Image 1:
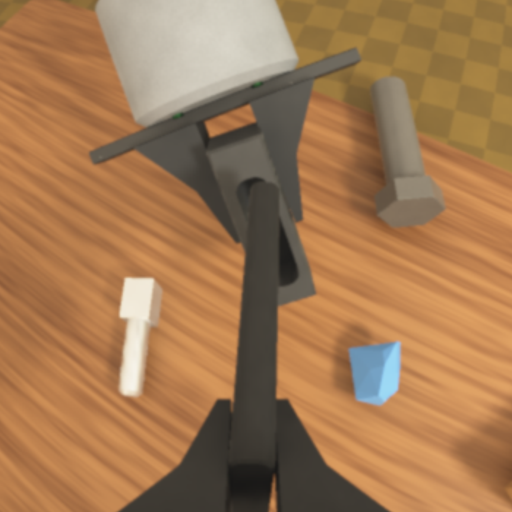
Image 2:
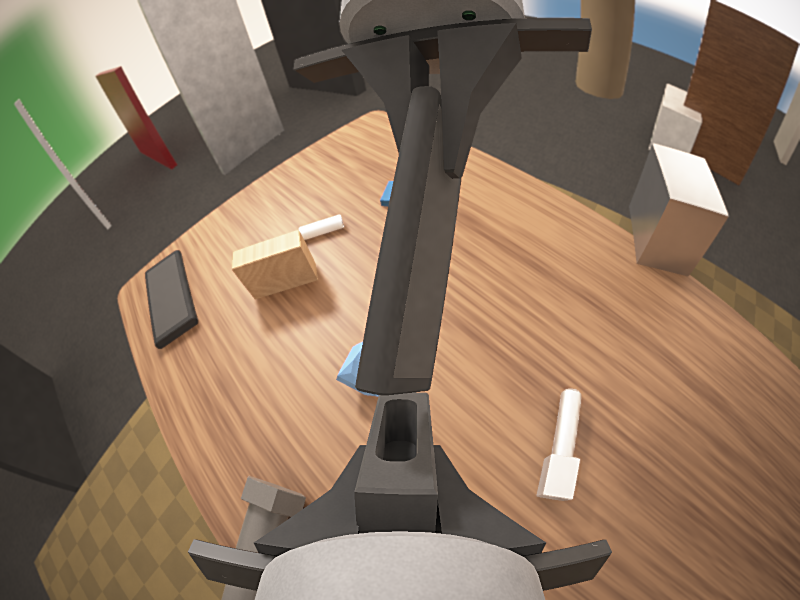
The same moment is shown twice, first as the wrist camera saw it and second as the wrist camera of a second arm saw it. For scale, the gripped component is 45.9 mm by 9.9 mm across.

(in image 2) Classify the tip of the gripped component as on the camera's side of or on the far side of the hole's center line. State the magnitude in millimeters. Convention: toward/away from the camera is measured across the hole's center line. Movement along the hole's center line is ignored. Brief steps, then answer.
Image 2: leading end at (397, 390), hole at (398, 425)
Image 1: leading end at (263, 232), hole at (268, 234)
Let g be the gap along the axis, d the offset away from image 2's camera, and s the offset to the right in image 2
s ≈ -0.4 mm
In image 2 it looks 11.2 mm out along the axis: 0.89 g + 0.45 d = 11.2
In image 1 it looks -1.0 mm out along the axis: 0.4 g + 0.88 d + 0.25 s = -1.0
Solving: g = 17.0 mm, d = -8.8 mm
Final answer: camera's side, 8.8 mm

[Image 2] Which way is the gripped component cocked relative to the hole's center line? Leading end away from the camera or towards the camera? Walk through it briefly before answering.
If it were straight, the gripped component would be seen about 69° from end-on
It's seen about 84° from end-on
Its rear end leans 84 - 69 = 15° away from the camera, so its leading end points towards the camera
Final answer: towards

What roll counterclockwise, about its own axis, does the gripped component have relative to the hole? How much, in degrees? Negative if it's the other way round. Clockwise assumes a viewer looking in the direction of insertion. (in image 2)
-21
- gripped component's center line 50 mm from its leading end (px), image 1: (257, 344)
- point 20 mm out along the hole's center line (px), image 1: (270, 256)
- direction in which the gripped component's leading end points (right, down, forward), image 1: [0.03, -0.57, 0.82]
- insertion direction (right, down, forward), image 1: [-0.03, -0.30, 0.95]
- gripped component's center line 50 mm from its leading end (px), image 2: (422, 240)
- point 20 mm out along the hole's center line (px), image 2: (399, 372)
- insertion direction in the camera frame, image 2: [-0.01, 0.99, 0.12]
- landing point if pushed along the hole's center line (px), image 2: (397, 436)
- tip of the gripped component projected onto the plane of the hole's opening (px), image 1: (261, 215)
